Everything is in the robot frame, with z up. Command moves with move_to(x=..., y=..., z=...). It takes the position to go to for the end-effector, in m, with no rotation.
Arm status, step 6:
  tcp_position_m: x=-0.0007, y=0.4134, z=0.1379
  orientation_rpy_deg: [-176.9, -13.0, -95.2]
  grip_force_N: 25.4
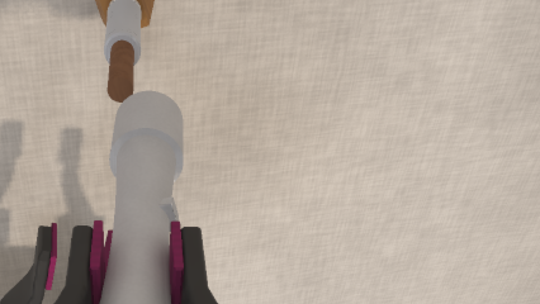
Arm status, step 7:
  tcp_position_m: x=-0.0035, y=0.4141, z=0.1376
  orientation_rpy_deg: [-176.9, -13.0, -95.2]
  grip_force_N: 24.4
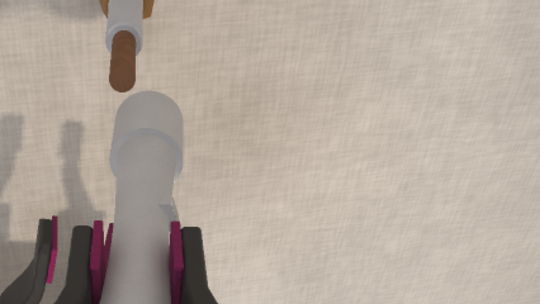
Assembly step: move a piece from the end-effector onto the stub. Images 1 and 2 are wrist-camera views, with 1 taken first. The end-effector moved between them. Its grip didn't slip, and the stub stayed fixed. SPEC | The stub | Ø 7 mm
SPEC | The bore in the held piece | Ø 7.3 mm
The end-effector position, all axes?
x=-0.0035, y=0.4141, z=0.1376
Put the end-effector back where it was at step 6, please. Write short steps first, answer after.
Now at x=-0.0035, y=0.4141, z=0.1376
Move by x=0.0028, y=-0.0007, z=0.0003
x: -0.0035 + 0.0028 = -0.0007
y: 0.4141 - 0.0007 = 0.4134
z: 0.1376 + 0.0003 = 0.1379
Answer: move_to(x=-0.0007, y=0.4134, z=0.1379)
